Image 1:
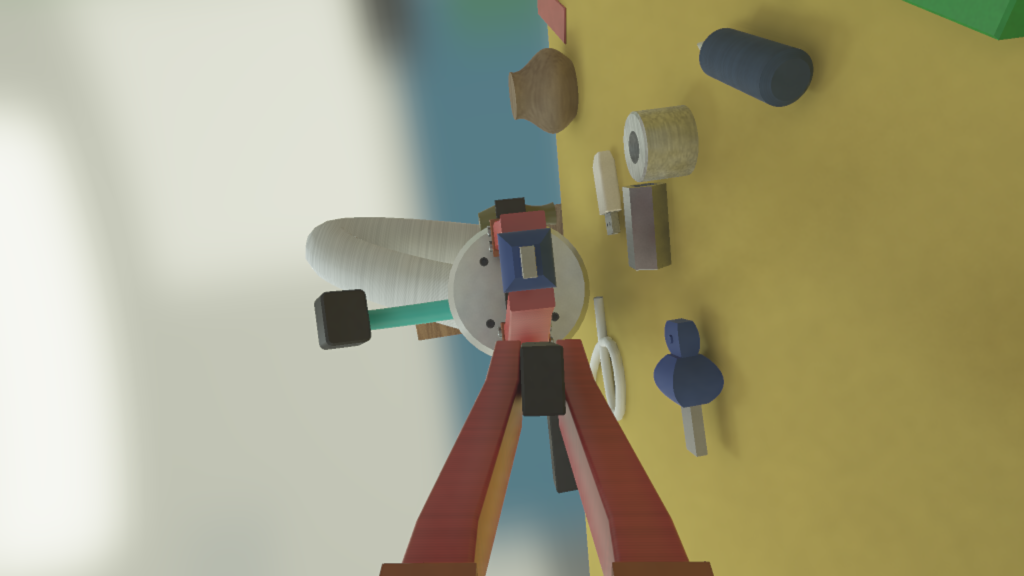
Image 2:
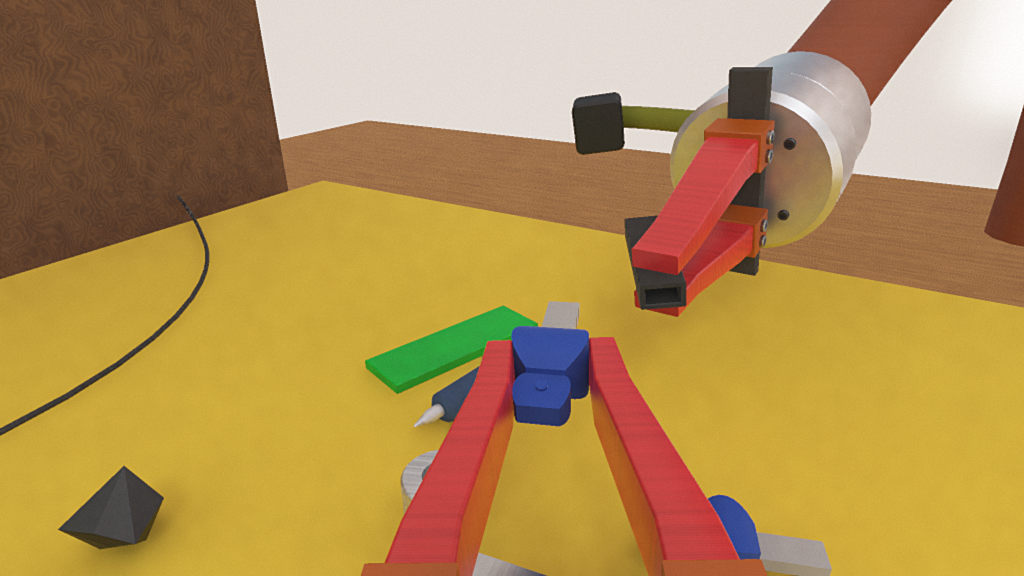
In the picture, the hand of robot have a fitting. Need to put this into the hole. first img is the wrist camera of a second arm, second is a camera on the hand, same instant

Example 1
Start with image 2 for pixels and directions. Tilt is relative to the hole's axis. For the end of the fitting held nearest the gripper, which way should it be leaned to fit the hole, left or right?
right
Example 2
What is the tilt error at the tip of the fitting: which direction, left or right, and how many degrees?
Right, 8°
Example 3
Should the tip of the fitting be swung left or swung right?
It should be swung left.
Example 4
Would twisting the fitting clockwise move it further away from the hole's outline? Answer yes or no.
Yes
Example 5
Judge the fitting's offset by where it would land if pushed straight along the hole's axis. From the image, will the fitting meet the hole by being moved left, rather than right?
No
